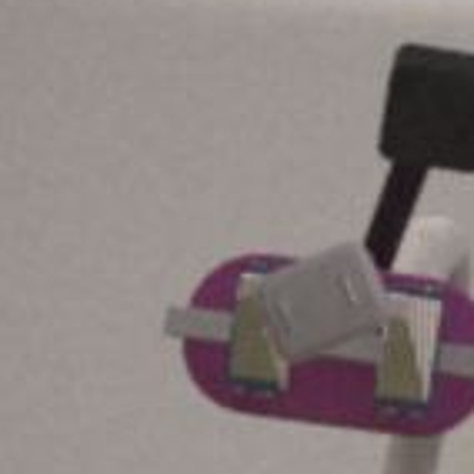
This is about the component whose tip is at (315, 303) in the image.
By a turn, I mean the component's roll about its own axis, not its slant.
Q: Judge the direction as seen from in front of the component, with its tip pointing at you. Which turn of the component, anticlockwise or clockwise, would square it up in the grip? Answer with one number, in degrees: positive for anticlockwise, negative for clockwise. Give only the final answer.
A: -30.7

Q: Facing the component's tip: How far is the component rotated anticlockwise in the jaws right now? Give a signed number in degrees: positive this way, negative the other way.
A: +30.7

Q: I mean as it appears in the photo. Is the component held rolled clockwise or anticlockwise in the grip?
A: anticlockwise
